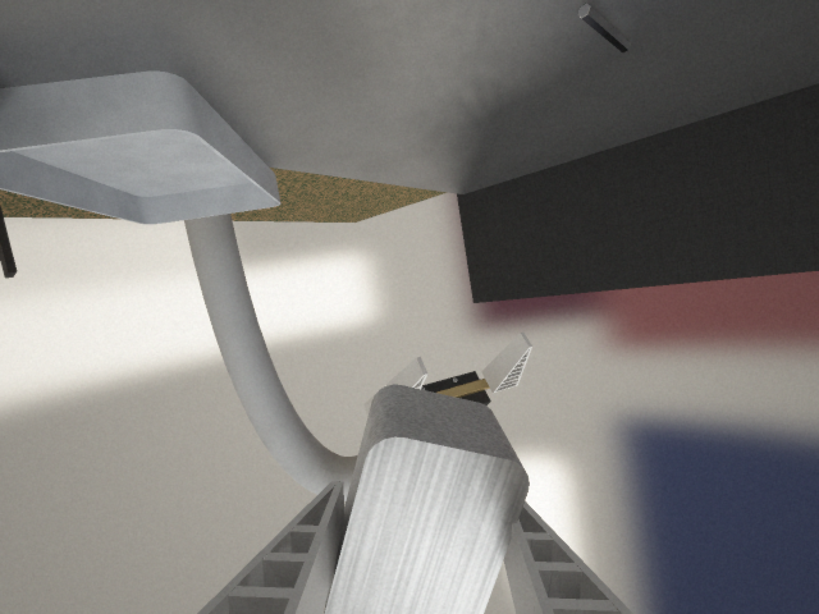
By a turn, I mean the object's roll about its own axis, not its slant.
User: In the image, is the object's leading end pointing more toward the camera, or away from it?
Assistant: Away

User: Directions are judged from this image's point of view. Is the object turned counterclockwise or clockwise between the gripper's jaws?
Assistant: Clockwise
